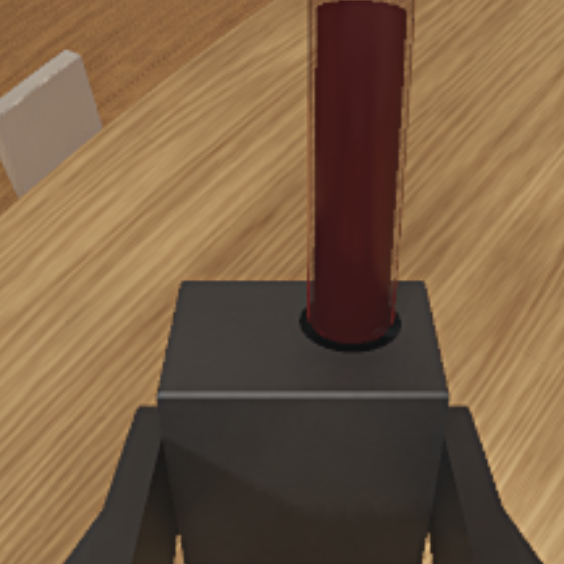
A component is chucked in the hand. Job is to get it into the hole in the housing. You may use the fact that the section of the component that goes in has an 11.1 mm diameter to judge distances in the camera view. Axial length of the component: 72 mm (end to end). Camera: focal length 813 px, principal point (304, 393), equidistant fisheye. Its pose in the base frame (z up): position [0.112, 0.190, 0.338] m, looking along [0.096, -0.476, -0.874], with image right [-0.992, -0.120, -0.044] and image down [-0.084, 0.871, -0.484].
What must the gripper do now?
It's lined up and straight, so guide it straight in.
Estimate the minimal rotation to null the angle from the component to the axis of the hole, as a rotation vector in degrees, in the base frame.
[0, 0, 0]
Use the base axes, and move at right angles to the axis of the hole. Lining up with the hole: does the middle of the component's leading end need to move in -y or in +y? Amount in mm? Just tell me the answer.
0 mm
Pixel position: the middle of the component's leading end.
(350, 320)
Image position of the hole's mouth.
(350, 321)
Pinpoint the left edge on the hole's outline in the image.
(299, 319)
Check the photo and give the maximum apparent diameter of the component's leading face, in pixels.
78 px
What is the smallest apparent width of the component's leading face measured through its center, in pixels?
45 px
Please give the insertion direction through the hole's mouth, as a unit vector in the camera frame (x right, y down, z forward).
[0.00, 0.76, 0.65]
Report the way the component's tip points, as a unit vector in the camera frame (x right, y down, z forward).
[0.00, 0.76, 0.65]
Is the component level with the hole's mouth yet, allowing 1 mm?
yes
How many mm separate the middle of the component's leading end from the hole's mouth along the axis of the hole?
0 mm
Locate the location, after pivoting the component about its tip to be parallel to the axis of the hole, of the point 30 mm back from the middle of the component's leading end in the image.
(358, 96)
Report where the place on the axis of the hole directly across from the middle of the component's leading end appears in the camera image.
(350, 320)
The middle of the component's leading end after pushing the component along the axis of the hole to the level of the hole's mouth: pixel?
(350, 321)
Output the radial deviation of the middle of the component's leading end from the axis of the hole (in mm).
0 mm
